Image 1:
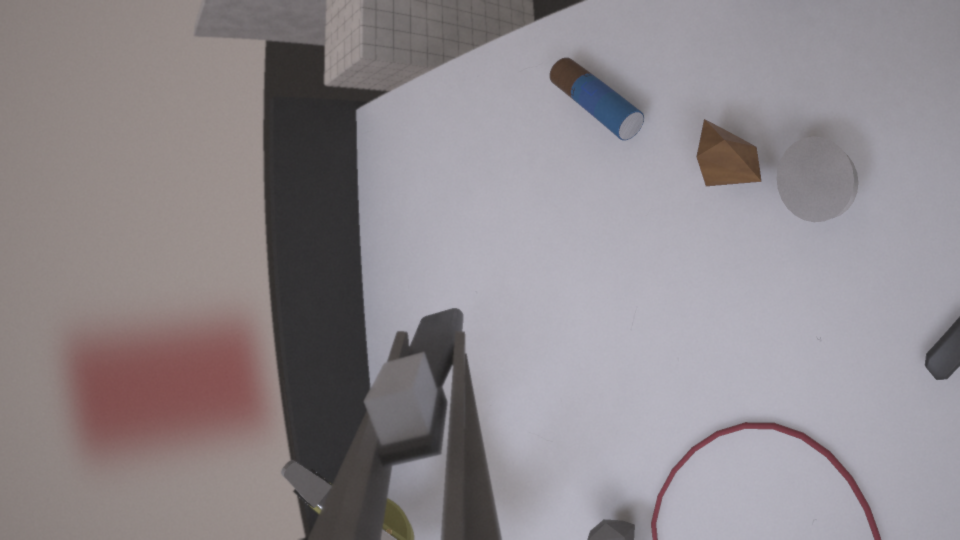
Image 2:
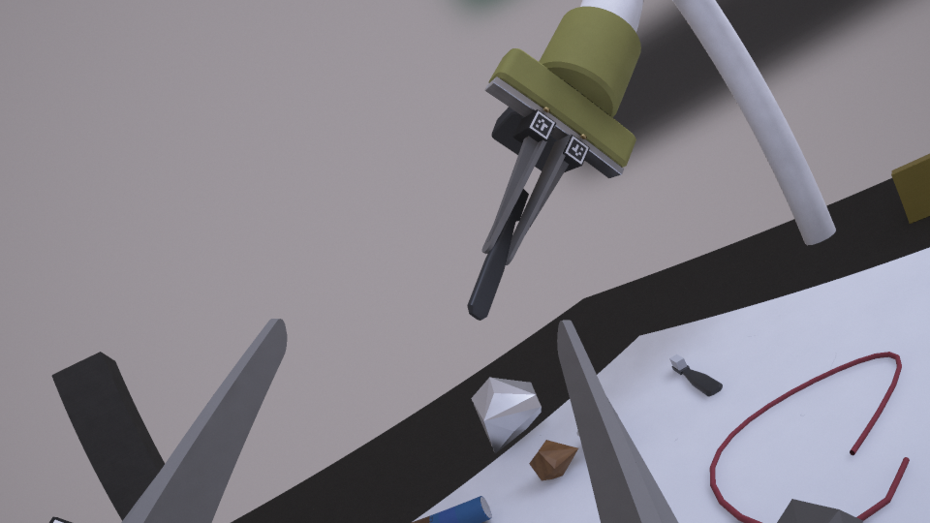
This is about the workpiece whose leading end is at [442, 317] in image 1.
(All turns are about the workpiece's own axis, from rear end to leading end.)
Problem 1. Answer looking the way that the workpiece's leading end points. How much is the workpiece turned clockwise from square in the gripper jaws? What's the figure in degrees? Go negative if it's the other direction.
-17
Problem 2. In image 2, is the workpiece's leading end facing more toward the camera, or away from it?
Toward
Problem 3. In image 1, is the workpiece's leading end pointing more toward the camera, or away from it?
Away
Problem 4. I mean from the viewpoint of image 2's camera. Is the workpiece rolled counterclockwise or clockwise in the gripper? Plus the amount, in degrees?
17 degrees clockwise
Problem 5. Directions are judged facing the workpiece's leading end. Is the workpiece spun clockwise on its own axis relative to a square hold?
Yes
